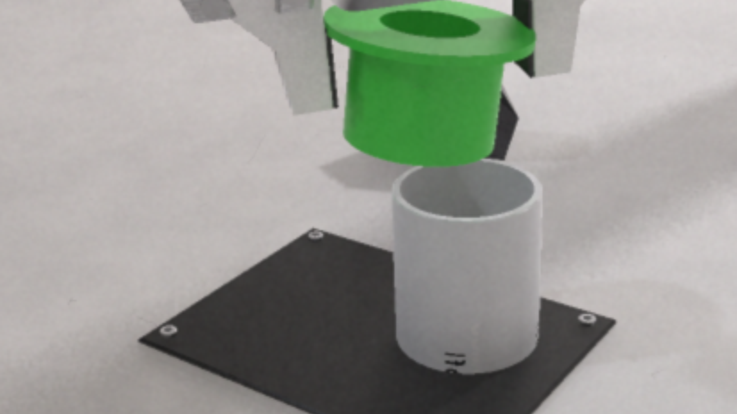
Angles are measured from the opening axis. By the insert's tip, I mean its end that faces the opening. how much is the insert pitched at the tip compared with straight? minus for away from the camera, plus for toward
+2°
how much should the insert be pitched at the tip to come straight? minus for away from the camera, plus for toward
-2°
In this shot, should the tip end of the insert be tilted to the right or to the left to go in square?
It should be tilted to the right.
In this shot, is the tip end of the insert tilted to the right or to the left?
It's tilted to the left.
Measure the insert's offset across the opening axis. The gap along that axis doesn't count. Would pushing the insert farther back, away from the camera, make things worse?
No
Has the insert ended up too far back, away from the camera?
No
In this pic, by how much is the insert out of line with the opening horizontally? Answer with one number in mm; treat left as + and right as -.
+10.3 mm
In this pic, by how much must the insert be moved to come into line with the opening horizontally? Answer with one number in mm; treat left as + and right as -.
-10.3 mm
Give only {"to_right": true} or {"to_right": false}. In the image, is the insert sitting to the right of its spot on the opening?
{"to_right": false}
